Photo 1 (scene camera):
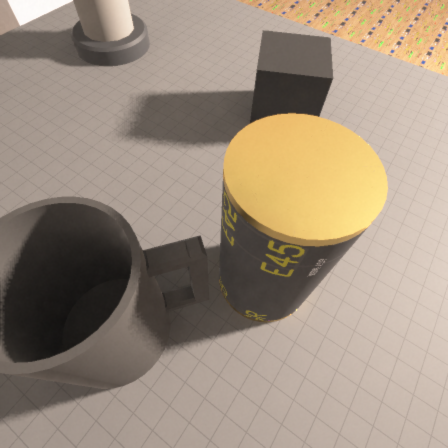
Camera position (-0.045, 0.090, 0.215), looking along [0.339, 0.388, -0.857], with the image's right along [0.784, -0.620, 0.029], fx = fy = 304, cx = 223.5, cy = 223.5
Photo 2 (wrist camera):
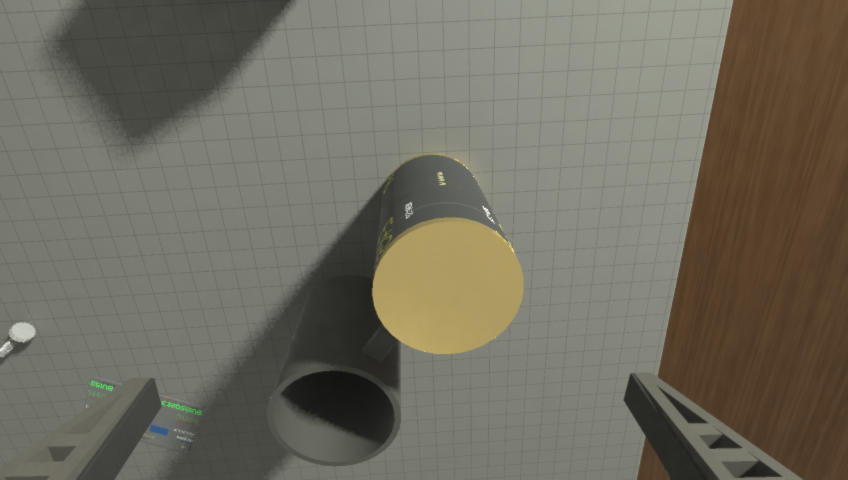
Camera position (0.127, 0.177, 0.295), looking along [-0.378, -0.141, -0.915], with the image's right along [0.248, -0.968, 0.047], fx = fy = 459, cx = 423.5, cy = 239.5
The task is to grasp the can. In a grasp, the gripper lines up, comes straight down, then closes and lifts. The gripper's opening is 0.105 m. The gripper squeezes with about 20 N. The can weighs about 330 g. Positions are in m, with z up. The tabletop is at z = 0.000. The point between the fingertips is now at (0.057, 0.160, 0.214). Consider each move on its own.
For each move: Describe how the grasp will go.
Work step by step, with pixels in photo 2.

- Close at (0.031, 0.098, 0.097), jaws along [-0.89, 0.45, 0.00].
Open fingertips: (439, 352) and (589, 209)
Their height above the table: 0.097 m
Way in: clear.
The fingers overlap it by 0.025 m from their tips.
They meet a corner or a slope.
That's too steep for friction to hold.
Answer: It slips out as the fingers close.

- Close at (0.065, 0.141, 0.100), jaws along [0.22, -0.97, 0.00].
Open fingertips: (327, 204) and (560, 206)
Their height above the table: 0.100 m
Way in: clear.
The fingers overlap it by 0.022 m from their tips.
They meet a corner or a slope.
That's too steep for friction to hold.
Answer: It slips out as the fingers close.
